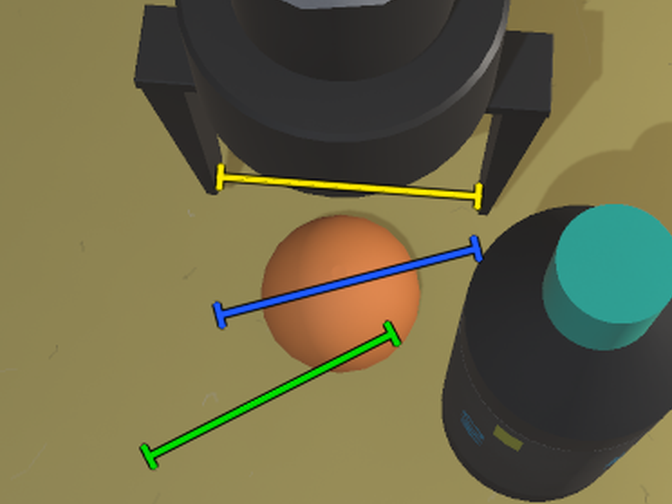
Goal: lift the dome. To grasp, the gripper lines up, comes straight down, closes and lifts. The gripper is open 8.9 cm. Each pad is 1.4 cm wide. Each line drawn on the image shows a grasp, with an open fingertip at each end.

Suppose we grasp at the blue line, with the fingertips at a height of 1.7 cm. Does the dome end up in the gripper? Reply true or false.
false
